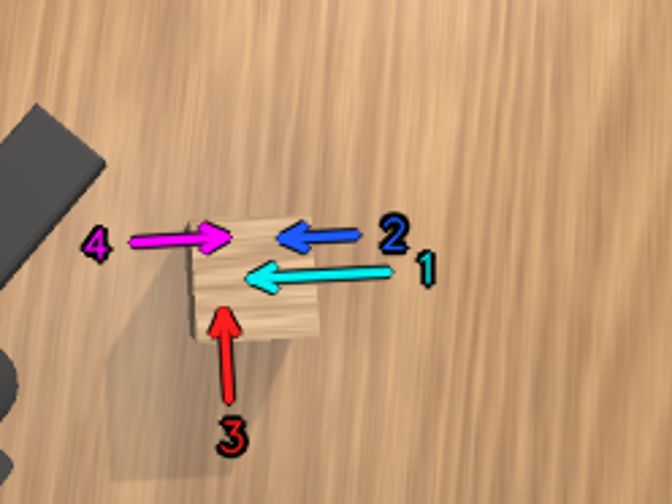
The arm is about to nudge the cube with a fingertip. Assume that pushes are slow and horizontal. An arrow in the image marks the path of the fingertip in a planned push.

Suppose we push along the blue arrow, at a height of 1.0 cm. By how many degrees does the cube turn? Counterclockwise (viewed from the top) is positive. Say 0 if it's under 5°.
35
